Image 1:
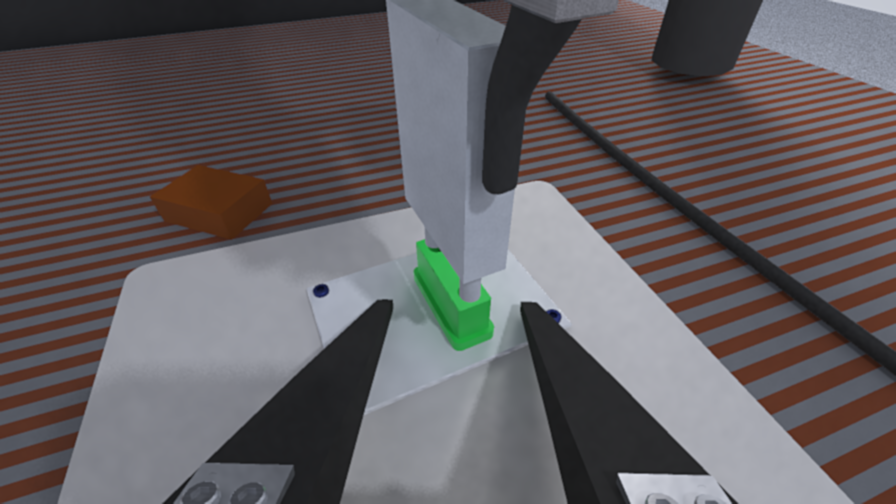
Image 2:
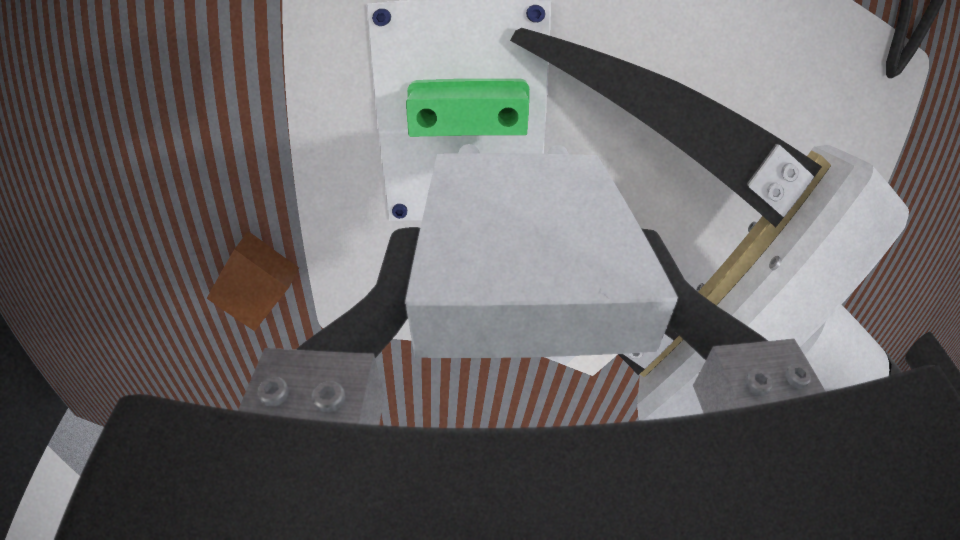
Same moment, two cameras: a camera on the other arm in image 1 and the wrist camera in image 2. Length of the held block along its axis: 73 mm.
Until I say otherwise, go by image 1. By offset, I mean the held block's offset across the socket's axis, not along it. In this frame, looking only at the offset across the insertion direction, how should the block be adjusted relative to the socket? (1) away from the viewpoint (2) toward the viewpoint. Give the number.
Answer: 1
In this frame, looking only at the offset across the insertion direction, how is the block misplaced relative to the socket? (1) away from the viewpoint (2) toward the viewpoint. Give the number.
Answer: 2
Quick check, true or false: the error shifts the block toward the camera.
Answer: True
